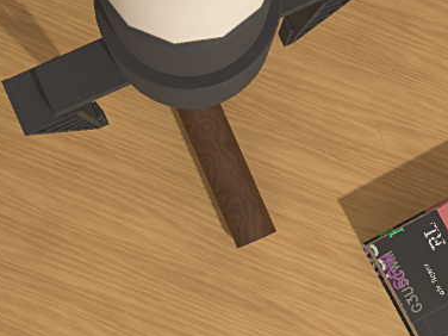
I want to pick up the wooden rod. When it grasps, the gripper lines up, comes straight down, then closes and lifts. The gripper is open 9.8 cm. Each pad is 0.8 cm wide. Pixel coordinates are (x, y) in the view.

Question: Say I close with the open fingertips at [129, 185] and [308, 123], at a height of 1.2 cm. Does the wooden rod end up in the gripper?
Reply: Yes
